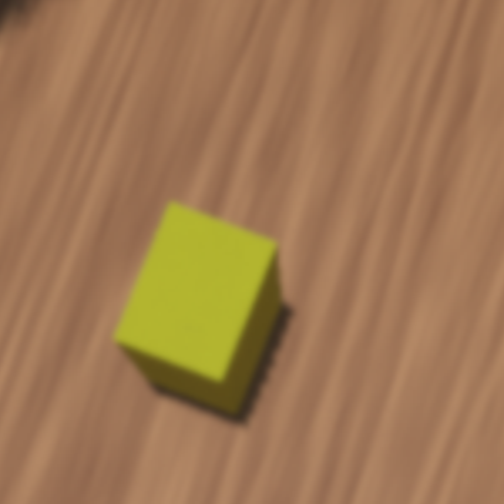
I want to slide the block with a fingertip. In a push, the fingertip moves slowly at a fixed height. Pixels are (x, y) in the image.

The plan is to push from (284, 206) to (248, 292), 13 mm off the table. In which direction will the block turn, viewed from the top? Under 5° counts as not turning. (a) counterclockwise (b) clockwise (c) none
b
